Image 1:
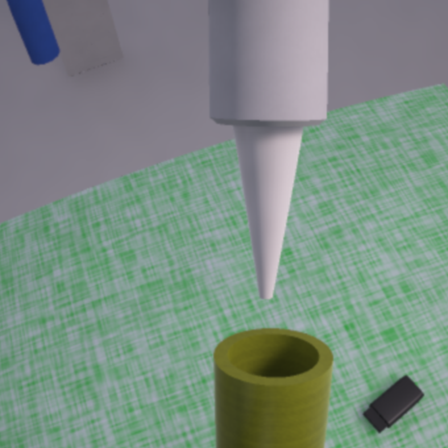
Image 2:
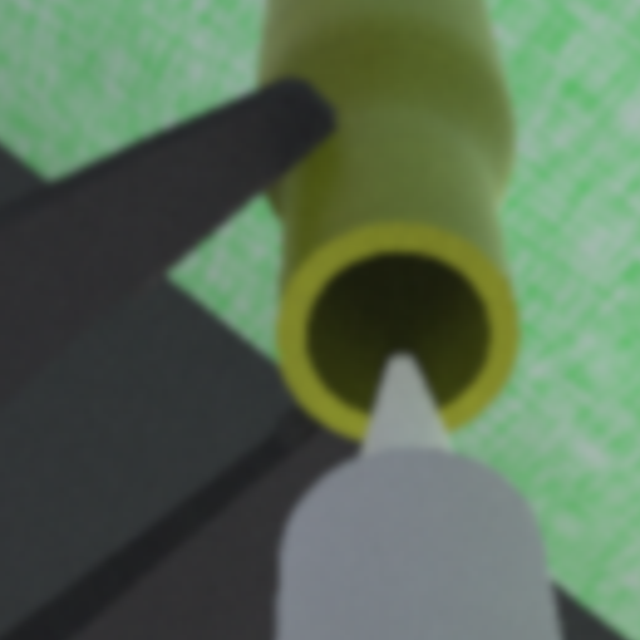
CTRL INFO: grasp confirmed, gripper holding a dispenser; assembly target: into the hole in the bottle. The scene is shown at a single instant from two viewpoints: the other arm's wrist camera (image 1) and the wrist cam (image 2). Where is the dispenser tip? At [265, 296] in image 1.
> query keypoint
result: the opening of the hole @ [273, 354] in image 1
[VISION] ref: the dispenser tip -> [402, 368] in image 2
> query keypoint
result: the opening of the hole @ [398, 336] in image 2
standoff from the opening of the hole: 10.6 mm
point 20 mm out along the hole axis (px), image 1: [276, 247]
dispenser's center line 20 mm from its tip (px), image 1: [267, 182]
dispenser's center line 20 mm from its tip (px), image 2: [409, 486]
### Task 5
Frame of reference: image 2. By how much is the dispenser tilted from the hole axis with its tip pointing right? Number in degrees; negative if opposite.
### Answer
0
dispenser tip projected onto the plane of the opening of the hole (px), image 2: [398, 315]
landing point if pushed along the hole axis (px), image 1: [264, 350]
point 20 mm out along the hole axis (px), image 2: [405, 443]
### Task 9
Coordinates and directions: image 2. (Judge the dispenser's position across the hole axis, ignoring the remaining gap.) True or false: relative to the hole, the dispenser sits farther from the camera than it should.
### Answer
False
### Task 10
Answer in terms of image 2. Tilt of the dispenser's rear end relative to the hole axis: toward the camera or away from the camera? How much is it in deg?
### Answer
0 deg
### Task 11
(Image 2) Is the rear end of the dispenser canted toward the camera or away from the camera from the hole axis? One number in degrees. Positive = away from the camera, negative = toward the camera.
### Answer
0
